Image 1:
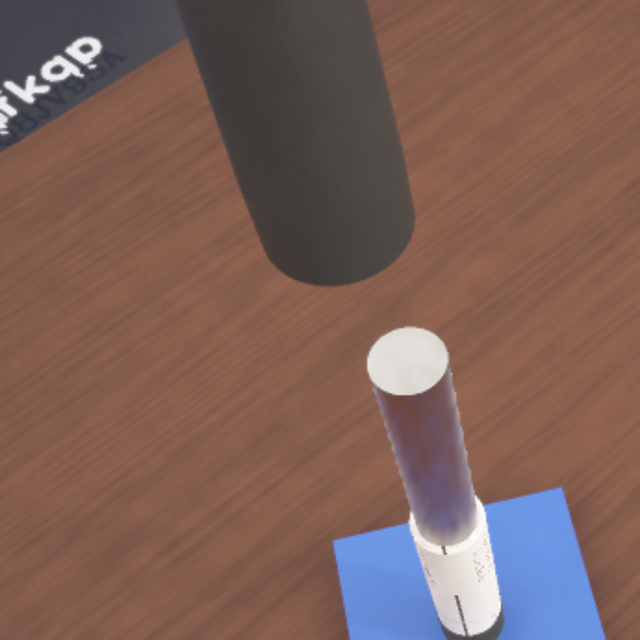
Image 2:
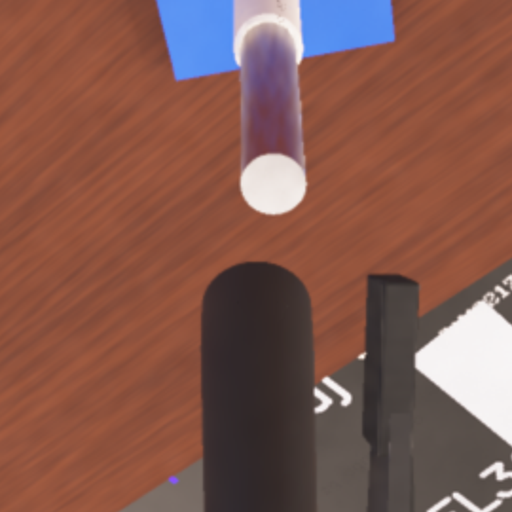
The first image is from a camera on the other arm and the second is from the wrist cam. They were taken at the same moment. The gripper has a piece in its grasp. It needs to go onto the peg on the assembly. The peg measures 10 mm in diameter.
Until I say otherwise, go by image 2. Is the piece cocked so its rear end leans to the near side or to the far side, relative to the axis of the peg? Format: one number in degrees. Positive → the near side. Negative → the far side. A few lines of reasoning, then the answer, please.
If it were straight, the piece would be seen about 36° from end-on
It's seen about 36° from end-on
Its rear end leans 36 - 36 = 0°
Answer: 0
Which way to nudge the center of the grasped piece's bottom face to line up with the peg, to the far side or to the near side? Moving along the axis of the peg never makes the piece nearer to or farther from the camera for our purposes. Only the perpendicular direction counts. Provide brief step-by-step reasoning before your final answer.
Image 2: leading end at (256, 307), peg at (273, 184)
Image 1: leading end at (338, 225), peg at (407, 360)
Let g be the gap along the axis, d the offset away from image 2's camera, and s the offset to the right in image 2
s ≈ -3.0 mm
In image 2 it looks 16.2 mm out along the axis: 0.5 g + 0.86 d + 0.01 s = 16.2
In image 1 it looks 14.6 mm out along the axis: 0.57 g - 0.81 d - 0.14 s = 14.6
Solving: g = 28.3 mm, d = 2.4 mm
Answer: near side
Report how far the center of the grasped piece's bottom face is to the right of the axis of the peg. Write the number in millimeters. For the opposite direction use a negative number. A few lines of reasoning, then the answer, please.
Leading end at (256, 307), peg at (273, 184)
Gap along the axis ≈ 28.1 mm
Pushed straight on, it lands at (254, 199)
Its miss has a component of 19.4 px left
Scale that way ≈ 6.45 px/mm
Offset = 19.4 / 6.45 = 3.0 mm
Answer: -3.0
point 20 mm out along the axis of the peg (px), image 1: (381, 256)
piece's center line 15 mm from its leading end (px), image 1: (305, 111)
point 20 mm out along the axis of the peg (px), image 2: (276, 259)
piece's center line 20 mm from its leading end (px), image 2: (258, 400)
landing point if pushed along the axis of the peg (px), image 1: (383, 379)
